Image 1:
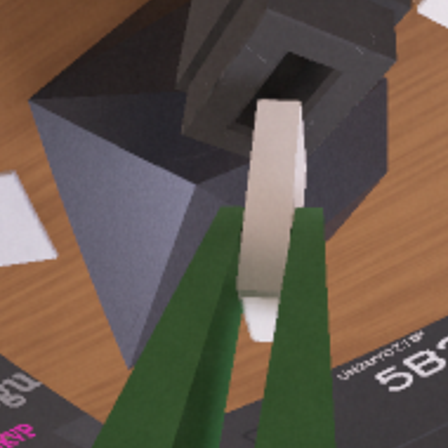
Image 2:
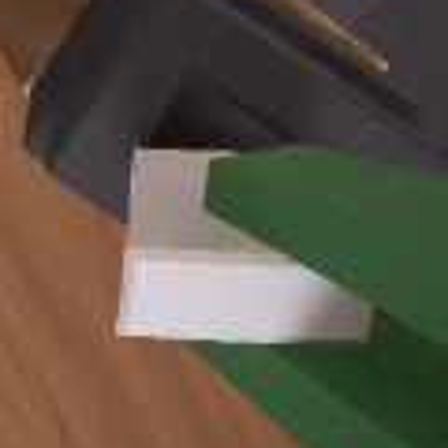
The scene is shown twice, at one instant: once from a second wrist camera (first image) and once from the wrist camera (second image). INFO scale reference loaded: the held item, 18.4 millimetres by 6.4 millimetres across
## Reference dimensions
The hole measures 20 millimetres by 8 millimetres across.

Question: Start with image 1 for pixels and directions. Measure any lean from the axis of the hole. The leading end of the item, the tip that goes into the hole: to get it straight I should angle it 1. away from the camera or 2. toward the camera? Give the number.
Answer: 1

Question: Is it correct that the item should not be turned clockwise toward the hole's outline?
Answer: No

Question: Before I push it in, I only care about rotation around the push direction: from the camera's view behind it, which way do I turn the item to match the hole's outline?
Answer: Clockwise

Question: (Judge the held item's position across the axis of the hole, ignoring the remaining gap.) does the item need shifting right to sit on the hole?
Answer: no

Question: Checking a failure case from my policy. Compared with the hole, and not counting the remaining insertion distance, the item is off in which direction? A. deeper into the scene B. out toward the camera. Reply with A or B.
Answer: A

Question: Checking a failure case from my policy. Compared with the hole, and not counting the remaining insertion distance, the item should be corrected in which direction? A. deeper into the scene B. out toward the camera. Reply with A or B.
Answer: B
